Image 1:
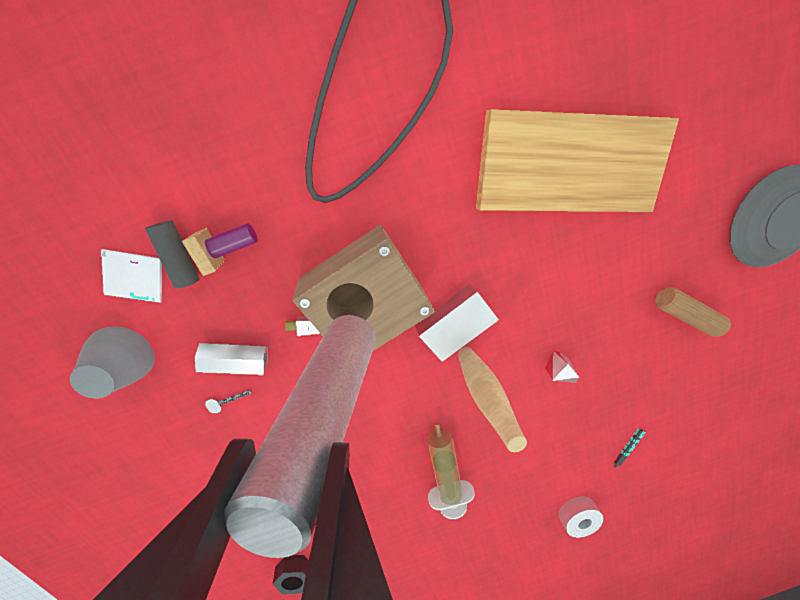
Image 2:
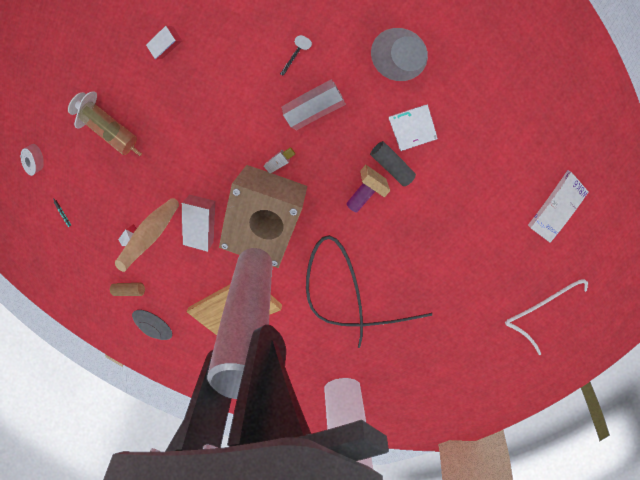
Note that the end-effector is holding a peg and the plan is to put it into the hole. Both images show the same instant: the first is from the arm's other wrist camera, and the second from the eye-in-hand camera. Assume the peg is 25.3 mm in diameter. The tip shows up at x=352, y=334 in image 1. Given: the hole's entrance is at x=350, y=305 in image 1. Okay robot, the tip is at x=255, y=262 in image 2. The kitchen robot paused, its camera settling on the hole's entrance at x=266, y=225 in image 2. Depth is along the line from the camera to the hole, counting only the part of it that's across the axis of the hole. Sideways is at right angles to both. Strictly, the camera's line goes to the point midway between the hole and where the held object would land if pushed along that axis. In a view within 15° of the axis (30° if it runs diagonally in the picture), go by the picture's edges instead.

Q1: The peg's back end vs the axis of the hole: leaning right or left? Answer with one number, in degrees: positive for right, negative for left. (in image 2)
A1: 5
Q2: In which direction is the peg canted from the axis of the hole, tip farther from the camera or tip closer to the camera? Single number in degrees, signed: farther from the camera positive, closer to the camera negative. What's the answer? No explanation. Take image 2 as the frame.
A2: 14
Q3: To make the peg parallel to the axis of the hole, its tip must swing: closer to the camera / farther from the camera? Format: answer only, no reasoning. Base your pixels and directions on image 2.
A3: closer
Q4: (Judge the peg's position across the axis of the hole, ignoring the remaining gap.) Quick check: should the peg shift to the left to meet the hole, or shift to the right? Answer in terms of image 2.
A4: It should shift to the left.
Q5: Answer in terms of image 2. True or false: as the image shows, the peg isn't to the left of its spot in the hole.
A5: True
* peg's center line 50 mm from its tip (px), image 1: x=324, y=398
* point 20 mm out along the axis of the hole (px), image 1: x=350, y=318
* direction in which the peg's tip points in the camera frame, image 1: [0.12, -0.43, 0.89]
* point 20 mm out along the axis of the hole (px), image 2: x=260, y=239
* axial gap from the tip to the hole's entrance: 45.4 mm
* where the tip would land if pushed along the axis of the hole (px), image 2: x=268, y=227
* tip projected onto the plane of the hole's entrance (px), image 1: x=350, y=300
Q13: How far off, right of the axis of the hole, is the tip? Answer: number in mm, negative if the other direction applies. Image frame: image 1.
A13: 0.3
